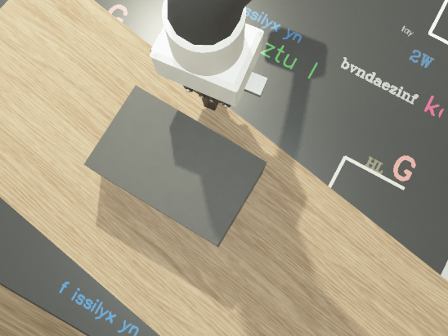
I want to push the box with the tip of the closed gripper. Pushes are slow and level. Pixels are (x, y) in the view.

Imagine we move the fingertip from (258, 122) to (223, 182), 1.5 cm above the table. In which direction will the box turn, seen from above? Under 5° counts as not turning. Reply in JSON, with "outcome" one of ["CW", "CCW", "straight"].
{"outcome": "CW"}
